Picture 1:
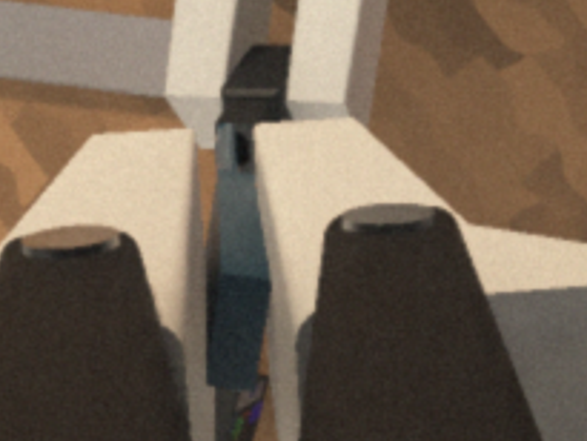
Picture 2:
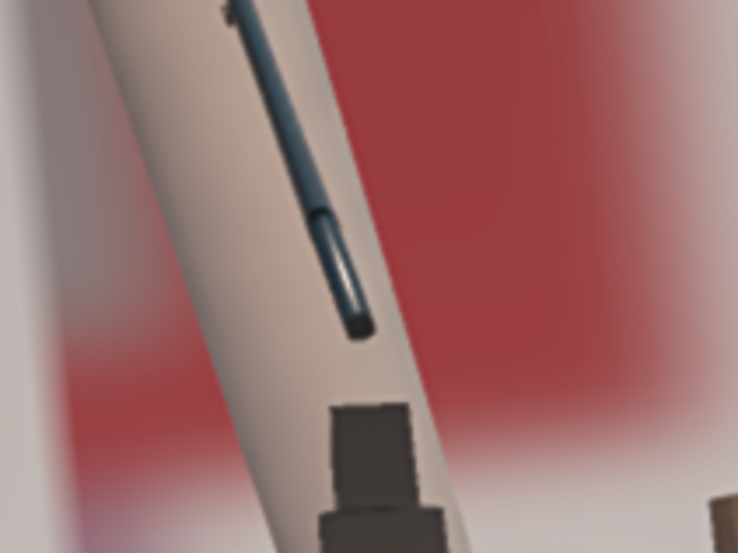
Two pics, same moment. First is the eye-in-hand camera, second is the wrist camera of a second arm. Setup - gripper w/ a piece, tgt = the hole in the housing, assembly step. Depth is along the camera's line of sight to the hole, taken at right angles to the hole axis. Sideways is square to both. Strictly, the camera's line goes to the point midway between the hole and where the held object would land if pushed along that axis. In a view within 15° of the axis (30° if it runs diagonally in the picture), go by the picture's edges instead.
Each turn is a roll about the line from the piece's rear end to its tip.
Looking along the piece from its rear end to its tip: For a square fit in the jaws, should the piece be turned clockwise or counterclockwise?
Counterclockwise
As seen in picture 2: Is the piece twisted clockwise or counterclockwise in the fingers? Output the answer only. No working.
Counterclockwise
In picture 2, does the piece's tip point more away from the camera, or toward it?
Toward
